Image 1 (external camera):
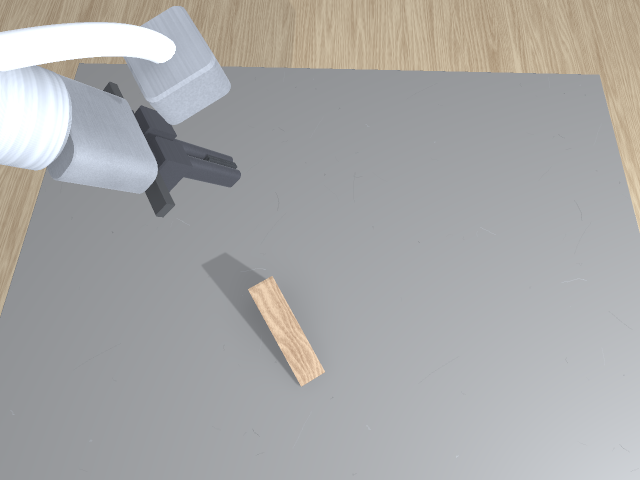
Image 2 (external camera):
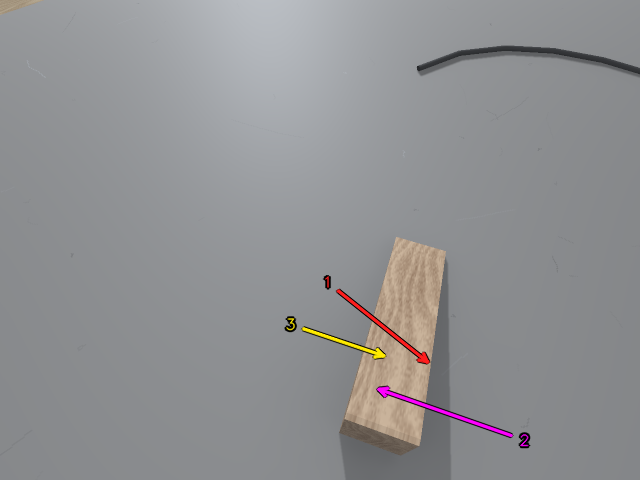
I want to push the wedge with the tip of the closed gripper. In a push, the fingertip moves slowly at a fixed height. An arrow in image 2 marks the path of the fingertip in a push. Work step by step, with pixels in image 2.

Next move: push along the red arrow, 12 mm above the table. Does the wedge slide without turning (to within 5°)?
Center of mass: (394, 353)
Path: (338, 290) to (427, 361)
Looking along the push, its line passes 5 mm left of the center of mass.
Pushing on the left turns it clockwise.
Answer: No
